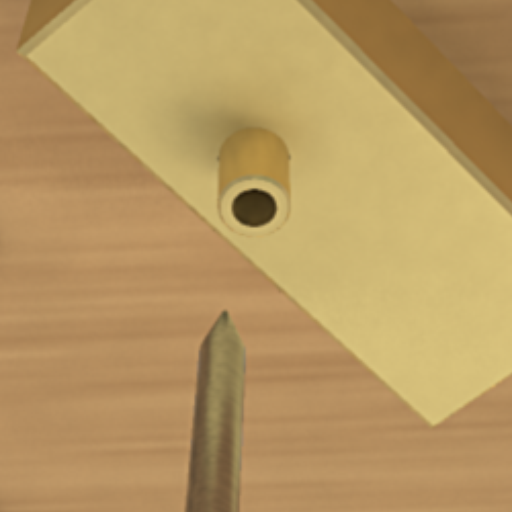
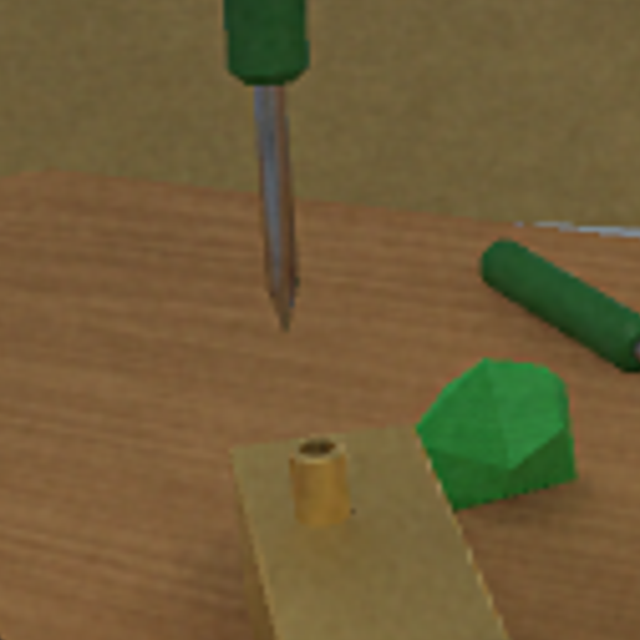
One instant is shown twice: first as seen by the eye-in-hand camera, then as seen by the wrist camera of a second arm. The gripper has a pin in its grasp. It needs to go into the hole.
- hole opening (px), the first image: (254, 208)
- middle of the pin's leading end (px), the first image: (225, 313)
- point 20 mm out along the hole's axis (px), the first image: (255, 315)
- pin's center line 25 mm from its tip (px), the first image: (214, 469)
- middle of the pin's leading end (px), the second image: (285, 331)
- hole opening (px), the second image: (317, 447)
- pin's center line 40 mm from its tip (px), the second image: (268, 60)
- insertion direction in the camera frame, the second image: [0.06, 0.94, 0.35]
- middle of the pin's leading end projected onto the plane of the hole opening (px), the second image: (296, 446)
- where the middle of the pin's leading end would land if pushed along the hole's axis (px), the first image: (227, 214)

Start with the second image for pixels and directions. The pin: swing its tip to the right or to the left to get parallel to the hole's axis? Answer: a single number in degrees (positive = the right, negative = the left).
+1.4

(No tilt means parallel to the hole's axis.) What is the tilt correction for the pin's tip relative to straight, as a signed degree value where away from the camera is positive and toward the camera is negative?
+4.0°

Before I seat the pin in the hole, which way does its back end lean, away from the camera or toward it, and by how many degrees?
Away from the camera, by 4.0 degrees.

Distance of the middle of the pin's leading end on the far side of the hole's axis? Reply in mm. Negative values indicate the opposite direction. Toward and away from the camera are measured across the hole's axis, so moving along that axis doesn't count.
+1

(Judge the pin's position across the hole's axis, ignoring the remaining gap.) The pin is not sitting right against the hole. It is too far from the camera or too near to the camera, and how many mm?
Too far from the camera, by 1 mm.
